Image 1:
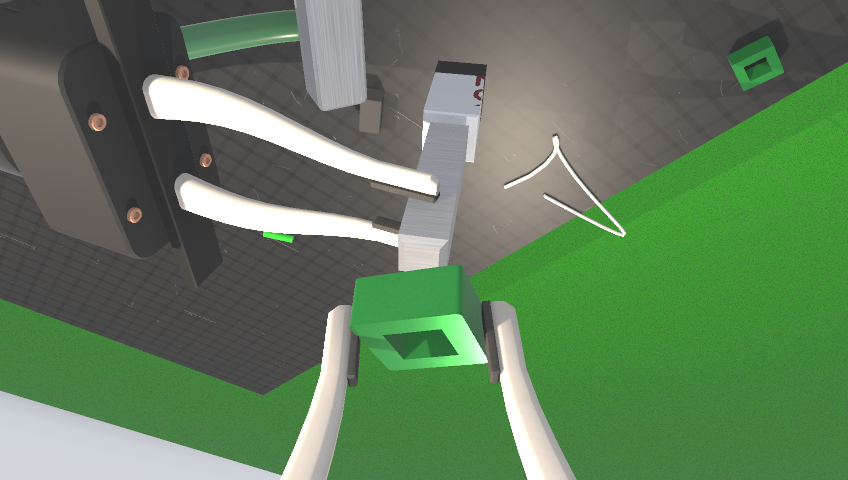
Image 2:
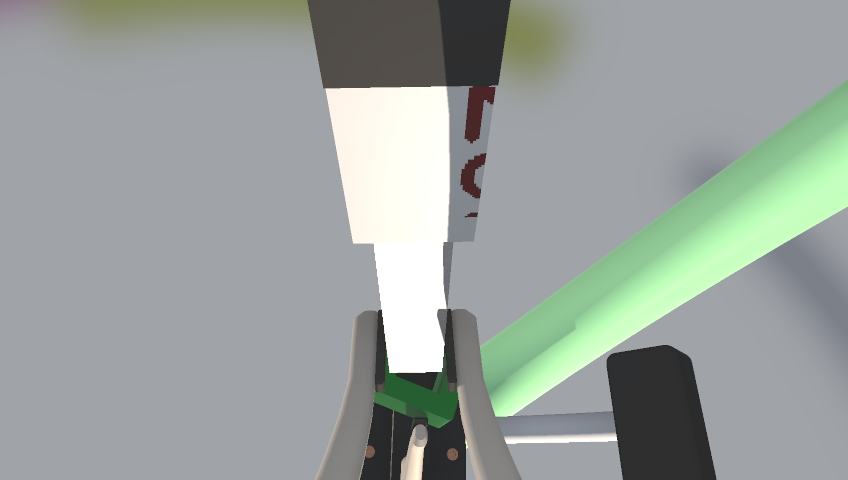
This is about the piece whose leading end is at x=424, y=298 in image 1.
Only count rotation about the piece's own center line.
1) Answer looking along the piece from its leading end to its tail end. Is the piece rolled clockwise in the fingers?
yes

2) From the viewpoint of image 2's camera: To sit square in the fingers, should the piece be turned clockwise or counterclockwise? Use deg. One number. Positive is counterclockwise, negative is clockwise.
18.1

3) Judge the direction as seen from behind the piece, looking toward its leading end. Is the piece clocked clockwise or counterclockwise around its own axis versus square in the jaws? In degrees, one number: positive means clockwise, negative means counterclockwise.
-18.1

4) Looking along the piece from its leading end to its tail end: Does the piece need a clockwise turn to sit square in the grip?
no
